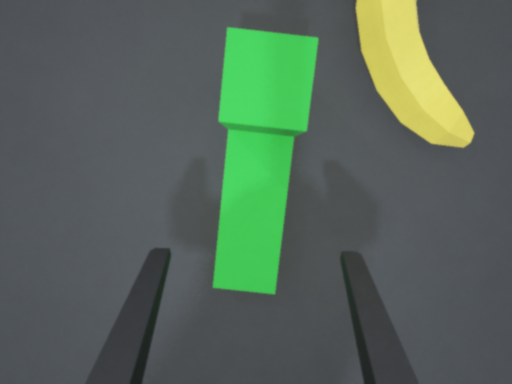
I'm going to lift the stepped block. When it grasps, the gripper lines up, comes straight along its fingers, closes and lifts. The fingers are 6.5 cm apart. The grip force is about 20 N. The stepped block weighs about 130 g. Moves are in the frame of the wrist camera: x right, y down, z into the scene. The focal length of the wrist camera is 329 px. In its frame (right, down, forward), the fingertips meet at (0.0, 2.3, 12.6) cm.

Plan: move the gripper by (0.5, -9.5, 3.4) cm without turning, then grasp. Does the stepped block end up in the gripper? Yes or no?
Yes

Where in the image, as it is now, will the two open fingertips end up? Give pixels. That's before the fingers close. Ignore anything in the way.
(198, 42) and (332, 44)

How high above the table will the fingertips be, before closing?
3.6 cm
